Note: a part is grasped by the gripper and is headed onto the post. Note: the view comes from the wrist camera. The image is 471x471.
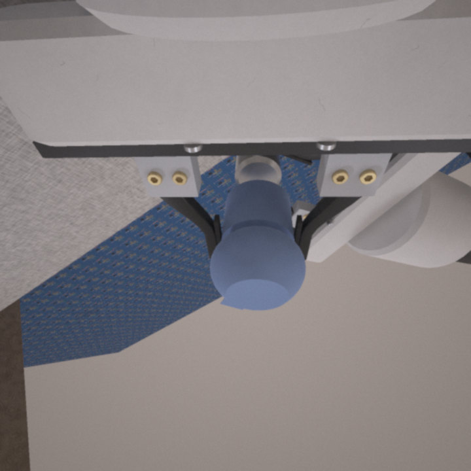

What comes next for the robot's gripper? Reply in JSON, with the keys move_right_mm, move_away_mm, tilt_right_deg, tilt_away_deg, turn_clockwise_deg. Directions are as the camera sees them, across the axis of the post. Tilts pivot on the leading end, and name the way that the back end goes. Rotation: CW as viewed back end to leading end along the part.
{"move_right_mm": 0.0, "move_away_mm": 0.0, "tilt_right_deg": 0, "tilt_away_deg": 0, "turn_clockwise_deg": 0}
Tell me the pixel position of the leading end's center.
(257, 205)
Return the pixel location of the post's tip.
(258, 178)
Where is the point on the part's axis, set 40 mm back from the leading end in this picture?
(257, 278)
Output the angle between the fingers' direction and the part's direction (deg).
90 degrees
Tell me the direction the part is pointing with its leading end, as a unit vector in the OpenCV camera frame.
[0.06, -0.75, 0.66]
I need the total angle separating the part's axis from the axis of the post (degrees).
0 degrees
